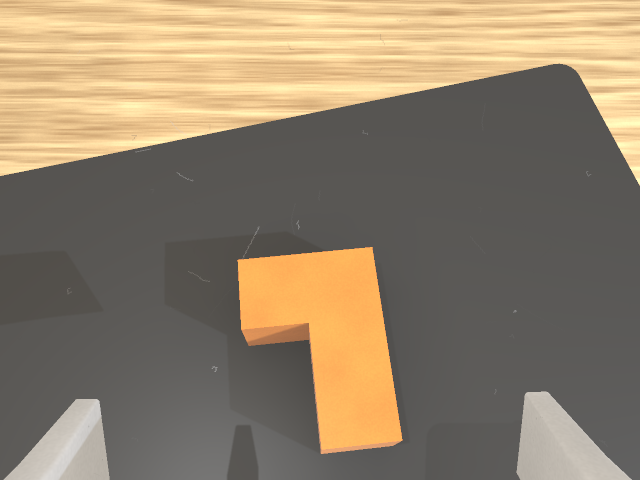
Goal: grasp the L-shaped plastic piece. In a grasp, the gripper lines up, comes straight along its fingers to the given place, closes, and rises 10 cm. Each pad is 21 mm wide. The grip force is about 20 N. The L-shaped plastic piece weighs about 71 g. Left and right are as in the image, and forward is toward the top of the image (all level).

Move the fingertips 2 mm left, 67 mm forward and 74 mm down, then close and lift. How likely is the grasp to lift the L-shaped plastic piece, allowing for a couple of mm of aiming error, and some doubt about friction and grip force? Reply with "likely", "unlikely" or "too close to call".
too close to call

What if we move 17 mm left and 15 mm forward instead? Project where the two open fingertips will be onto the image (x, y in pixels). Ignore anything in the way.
(41, 372) and (439, 366)

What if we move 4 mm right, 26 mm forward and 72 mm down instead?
(196, 380) and (454, 376)

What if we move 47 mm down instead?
(158, 453) and (468, 448)

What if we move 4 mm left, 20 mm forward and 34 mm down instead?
(140, 376) and (458, 371)
